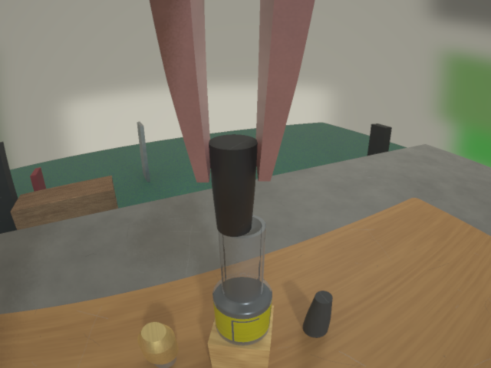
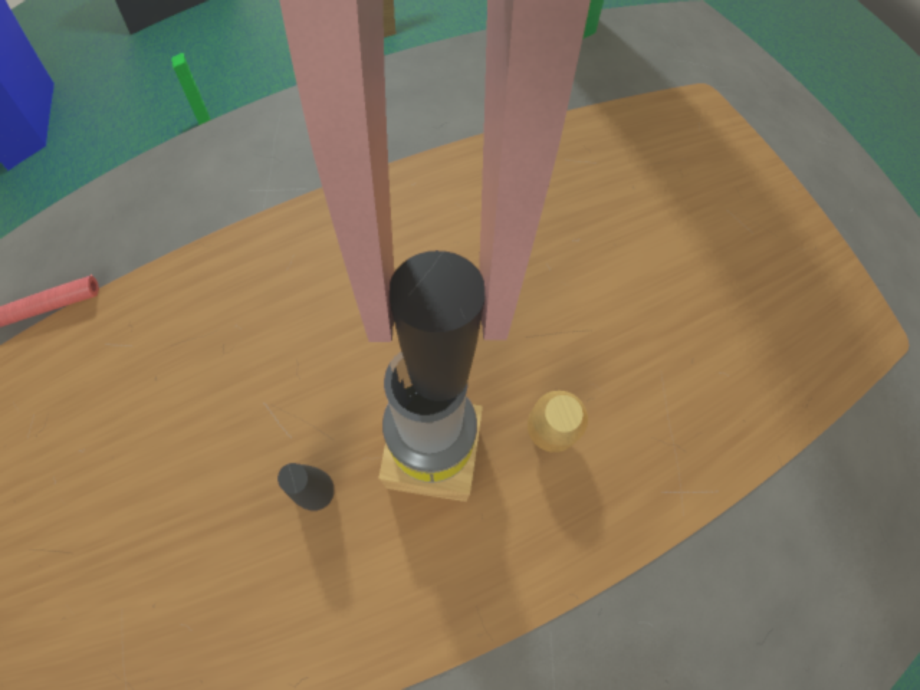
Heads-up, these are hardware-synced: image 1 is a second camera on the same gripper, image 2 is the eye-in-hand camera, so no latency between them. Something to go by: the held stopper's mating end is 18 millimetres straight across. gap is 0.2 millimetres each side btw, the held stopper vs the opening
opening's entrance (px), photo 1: (241, 224)
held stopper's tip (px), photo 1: (234, 226)
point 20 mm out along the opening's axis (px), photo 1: (241, 185)
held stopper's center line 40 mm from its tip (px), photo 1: (233, 141)
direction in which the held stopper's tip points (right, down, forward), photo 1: [-0.01, 0.89, 0.46]
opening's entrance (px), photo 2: (425, 381)
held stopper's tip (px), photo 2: (439, 373)
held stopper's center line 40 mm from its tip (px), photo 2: (436, 289)
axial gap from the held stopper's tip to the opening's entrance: 0.7 mm
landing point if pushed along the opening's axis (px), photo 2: (439, 374)
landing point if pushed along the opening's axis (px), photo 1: (234, 227)
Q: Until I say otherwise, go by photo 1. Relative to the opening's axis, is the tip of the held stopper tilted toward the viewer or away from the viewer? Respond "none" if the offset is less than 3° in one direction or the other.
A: away
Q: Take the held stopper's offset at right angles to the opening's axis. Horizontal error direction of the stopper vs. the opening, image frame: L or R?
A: L
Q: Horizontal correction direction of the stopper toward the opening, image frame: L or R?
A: R
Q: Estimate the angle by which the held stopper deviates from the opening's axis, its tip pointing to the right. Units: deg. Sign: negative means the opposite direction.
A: 0
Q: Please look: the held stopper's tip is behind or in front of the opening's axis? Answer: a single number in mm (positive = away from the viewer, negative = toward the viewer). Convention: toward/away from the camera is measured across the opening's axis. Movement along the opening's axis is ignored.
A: -2.1
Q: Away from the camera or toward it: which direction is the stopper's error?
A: Toward the camera.
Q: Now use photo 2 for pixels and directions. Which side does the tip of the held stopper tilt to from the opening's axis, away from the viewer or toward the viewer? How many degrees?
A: toward, 4°
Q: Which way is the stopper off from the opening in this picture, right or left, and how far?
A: Right, 3.7 mm
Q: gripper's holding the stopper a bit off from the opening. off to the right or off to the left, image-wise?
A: to the right
